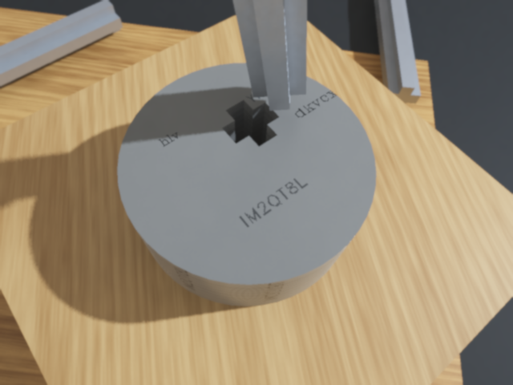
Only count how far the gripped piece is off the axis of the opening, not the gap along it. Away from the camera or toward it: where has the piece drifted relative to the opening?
Away from it

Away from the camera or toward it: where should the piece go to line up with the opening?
Toward it

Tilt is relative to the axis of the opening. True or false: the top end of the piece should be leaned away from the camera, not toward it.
True

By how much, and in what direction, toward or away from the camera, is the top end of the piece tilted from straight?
7° toward the camera

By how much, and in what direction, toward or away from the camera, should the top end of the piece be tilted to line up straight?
7° away from the camera

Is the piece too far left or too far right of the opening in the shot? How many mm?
Right, 9 mm

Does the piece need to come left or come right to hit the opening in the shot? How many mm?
Left, 9 mm

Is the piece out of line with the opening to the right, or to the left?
right

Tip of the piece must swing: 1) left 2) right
1

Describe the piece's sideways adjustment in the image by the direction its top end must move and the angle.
Right, 8°

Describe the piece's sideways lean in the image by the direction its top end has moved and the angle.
Left, 8°
